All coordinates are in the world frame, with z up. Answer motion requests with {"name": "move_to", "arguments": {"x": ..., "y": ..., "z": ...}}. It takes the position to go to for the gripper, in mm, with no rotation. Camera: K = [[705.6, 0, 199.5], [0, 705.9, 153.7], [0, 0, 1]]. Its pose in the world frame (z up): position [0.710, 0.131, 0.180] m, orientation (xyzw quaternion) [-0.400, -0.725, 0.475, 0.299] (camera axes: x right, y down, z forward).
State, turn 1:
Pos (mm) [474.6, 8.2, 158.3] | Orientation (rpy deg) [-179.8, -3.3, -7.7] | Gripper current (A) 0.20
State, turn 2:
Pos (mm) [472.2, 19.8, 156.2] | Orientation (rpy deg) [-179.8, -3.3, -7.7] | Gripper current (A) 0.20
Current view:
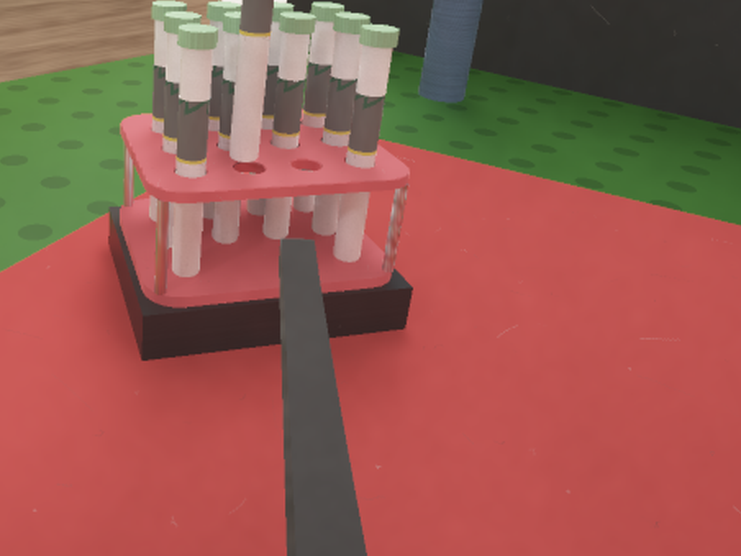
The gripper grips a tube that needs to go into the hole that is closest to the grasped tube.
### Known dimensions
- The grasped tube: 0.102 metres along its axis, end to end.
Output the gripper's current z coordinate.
156.2
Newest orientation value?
[-179.8, -3.3, -7.7]
